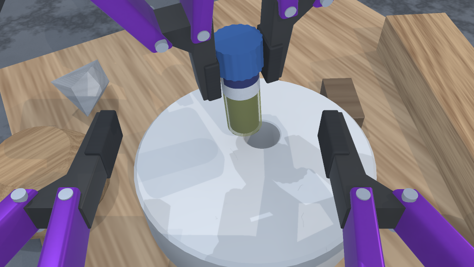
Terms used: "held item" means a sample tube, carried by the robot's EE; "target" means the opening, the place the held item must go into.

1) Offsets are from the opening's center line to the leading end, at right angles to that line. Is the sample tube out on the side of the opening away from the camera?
No
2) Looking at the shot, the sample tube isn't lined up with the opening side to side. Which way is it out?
Left
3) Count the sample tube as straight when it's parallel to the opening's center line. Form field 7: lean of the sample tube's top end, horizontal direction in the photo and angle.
Left, 3°
